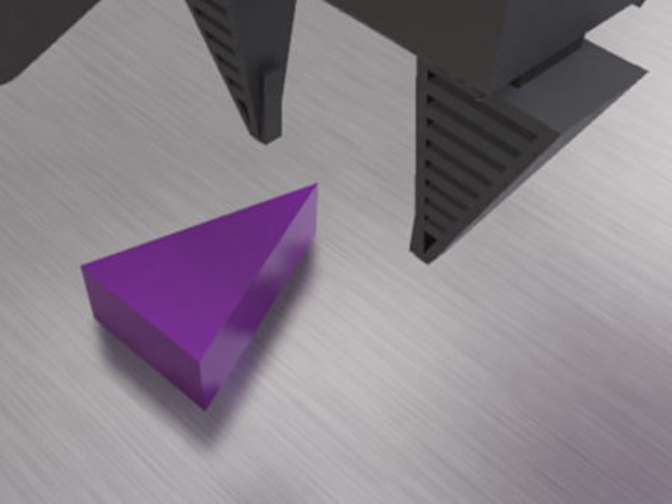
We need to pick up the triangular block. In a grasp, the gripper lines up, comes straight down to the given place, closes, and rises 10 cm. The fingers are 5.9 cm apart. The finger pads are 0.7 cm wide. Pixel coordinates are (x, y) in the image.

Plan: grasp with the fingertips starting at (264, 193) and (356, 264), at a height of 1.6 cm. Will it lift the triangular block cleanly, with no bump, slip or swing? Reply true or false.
true
